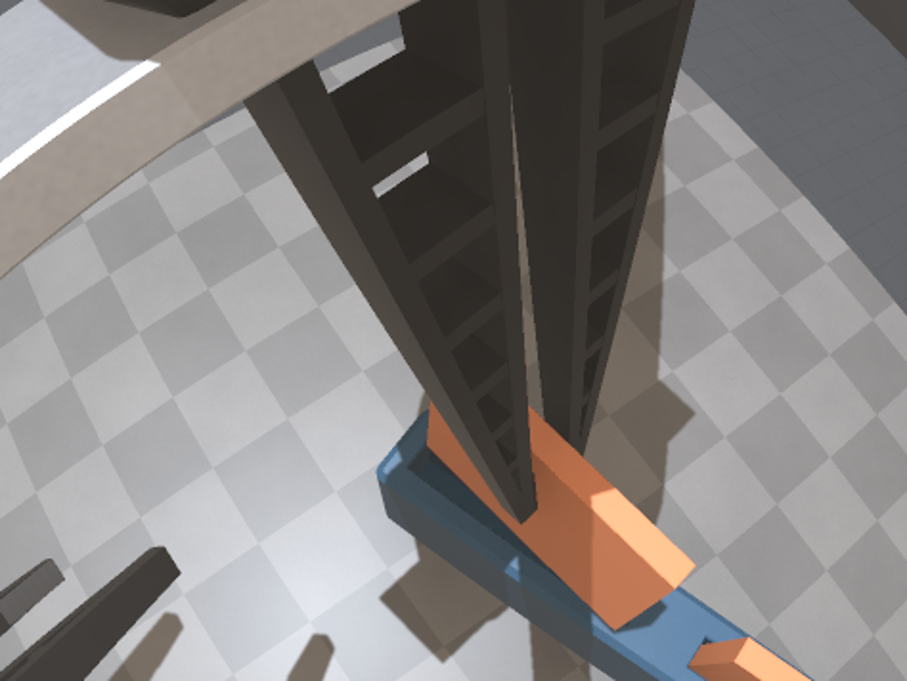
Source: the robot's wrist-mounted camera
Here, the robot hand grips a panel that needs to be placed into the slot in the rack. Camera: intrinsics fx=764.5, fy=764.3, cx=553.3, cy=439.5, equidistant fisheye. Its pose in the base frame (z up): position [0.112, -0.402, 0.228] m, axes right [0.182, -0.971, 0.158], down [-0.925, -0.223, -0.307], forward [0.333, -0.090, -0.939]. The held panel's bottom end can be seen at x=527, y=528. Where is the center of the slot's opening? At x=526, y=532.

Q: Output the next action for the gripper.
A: Swing the panel's rear end 6.2° down in the image, pivoting on its bottom. Turn it 10.0° counterclockwise, as seen from its rear end. Then push it straight in.
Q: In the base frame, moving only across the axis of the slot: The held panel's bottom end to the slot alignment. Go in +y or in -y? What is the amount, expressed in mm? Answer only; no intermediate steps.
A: -y, 0.3 mm
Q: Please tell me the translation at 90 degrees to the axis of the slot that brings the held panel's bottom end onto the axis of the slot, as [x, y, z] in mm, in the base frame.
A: [-0.2, -0.3, 0.0]
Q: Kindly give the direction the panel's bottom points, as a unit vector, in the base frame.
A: [-0.11, 0.01, -0.99]
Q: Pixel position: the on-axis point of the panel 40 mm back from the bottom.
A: x=559, y=465
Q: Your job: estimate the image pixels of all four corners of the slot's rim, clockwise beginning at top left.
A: x=429, y=440, x=645, y=595, x=626, y=624, x=407, y=466
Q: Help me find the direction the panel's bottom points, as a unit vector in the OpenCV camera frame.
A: [-0.18, 0.41, 0.90]
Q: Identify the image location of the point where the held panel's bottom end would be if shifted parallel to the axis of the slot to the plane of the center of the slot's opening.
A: x=525, y=531
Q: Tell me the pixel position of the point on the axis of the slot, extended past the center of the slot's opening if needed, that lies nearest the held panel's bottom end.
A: x=528, y=529
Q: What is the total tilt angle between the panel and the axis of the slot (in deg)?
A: 6.4°
